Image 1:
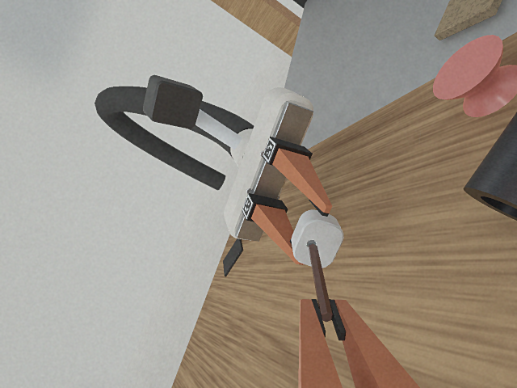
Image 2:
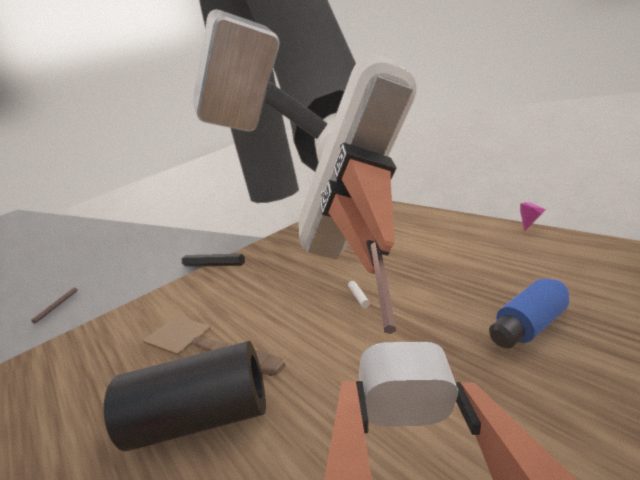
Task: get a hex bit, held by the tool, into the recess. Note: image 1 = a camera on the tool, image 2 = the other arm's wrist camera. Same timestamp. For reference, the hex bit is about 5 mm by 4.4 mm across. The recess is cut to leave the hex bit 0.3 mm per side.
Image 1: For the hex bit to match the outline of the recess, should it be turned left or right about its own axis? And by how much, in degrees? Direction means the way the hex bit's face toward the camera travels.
Right, 18°

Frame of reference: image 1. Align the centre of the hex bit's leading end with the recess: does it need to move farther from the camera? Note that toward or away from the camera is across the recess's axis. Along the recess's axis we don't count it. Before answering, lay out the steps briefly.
Image 1: leading end at (312, 247), recess at (311, 244)
Image 2: leading end at (390, 330), recess at (404, 356)
Let g be the gap along the axis, d the offset away from image 1's camera, and s the offset to the right in image 1
s ≈ 0.3 mm
In image 1 it looks 1.7 mm out along the axis: 0.48 g + 0.88 d = 1.7
In image 2 it looks 10.2 mm out along the axis: 0.78 g - 0.5 d - 0.37 s = 10.2
Solving: g = 10.7 mm, d = -3.9 mm
Final answer: Yes

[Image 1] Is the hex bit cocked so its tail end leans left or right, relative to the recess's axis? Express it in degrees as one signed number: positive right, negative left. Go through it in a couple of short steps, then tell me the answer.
Leading end at (312, 247)
50 mm back along its center line: (325, 311)
If it were straight, that would be at (330, 307)
The difference has a component of 5.5 px left
At about 2.56 px/mm, that's 5.5 / 2.56 = 2.1 mm
Its tail end leans asin(2.1 / 50) = 2° that way, so its leading end points right
Final answer: -2

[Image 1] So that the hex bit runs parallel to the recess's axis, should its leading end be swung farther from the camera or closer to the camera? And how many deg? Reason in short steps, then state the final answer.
Leading end at (312, 247)
50 mm back along its center line: (325, 311)
If it were straight, that would be at (330, 307)
The difference has a component of 3.1 px farther from the camera
At about 2.1 px/mm, that's 3.1 / 2.1 = 1.5 mm
Its tail end leans asin(1.5 / 50) = 2° that way, so its leading end points closer to the camera
Final answer: Farther, 2°

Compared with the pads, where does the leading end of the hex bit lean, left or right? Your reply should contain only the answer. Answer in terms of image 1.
Right
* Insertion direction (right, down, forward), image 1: [0.03, -0.34, 0.94]
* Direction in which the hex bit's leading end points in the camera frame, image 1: [0.06, -0.38, 0.92]
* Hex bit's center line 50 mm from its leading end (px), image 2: (376, 249)
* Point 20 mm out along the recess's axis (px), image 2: (393, 316)
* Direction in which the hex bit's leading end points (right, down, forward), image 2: [-0.02, 0.59, -0.81]
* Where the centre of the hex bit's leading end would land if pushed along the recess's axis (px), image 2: (395, 353)
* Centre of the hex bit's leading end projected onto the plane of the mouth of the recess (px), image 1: (310, 238)
